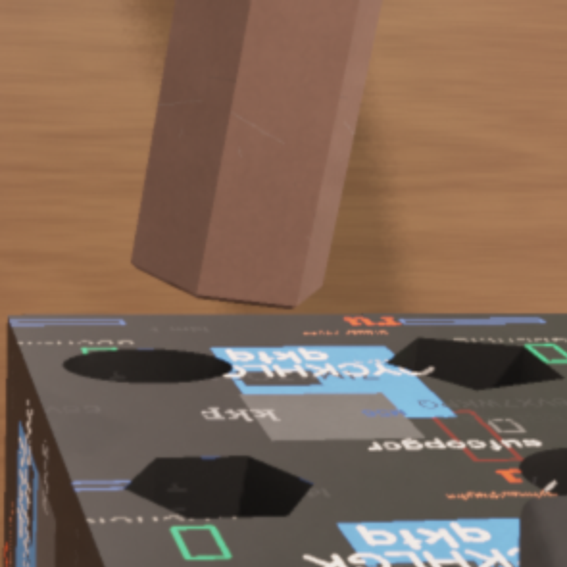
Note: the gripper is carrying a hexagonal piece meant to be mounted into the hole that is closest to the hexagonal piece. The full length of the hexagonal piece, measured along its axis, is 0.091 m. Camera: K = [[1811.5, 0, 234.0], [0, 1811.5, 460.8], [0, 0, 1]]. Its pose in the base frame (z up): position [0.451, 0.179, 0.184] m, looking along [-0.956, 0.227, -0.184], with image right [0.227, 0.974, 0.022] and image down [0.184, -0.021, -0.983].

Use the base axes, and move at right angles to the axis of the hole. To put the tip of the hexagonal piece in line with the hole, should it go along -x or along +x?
-x
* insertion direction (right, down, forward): [-0.06, 0.94, 0.34]
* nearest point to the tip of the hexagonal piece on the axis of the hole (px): [232, 273]
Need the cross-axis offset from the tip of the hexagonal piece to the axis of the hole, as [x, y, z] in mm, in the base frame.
[-2.7, 1.3, 0.5]
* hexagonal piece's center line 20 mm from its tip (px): [258, 114]
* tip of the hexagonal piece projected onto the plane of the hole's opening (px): [214, 493]
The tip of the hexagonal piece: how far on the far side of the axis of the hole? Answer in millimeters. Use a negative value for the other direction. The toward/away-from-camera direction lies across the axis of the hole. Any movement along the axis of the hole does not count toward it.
-2.9
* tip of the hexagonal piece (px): [226, 279]
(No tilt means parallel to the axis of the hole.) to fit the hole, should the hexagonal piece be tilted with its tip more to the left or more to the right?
right
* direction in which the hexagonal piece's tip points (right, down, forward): [-0.18, 0.92, 0.35]
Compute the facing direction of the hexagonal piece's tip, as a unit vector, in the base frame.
[-0.21, -0.12, -0.97]
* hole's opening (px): [219, 485]
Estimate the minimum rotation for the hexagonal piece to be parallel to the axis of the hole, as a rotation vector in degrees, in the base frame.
[7, -2, -1]
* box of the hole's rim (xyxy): [126, 455, 311, 519]
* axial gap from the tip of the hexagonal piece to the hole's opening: 27.5 mm
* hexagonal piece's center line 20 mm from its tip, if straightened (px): [236, 111]
